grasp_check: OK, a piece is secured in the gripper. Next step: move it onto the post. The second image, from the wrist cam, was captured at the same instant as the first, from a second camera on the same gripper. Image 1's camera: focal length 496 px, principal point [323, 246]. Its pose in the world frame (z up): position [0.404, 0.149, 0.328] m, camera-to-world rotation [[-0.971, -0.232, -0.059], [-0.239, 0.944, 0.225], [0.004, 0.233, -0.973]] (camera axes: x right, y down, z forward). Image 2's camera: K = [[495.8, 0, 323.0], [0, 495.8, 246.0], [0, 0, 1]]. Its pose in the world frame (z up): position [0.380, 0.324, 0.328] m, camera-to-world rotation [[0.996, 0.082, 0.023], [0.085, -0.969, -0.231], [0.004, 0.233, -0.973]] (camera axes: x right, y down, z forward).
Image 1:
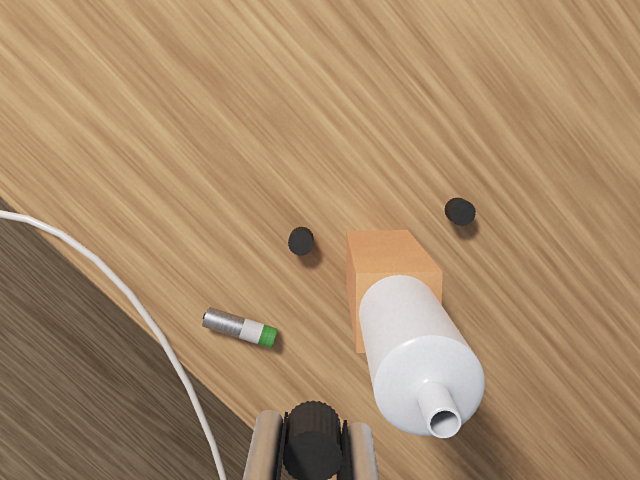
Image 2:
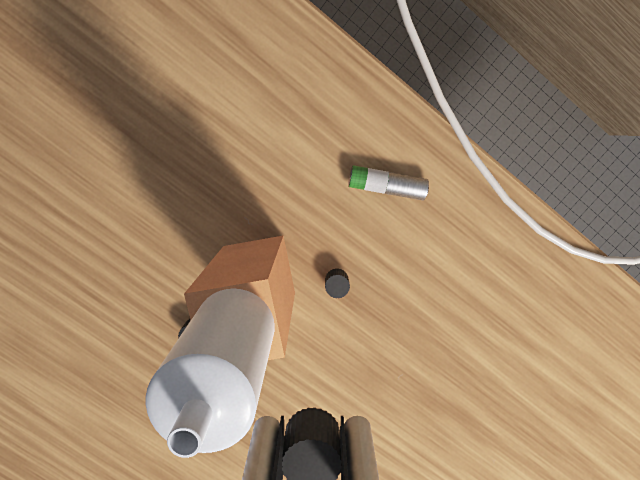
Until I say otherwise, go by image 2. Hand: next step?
Move the piece 3.75 cm left and 1.48 cm away from the camera. Then push it straight on.
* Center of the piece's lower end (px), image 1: [313, 425]
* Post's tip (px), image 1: [444, 423]
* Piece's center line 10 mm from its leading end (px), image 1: [312, 445]
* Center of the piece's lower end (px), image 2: [312, 431]
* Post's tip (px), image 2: [184, 443]
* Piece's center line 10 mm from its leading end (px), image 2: [311, 452]
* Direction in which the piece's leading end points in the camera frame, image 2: [0.00, -0.24, 0.97]
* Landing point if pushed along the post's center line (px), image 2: [312, 427]
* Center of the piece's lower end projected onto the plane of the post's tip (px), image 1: [313, 420]
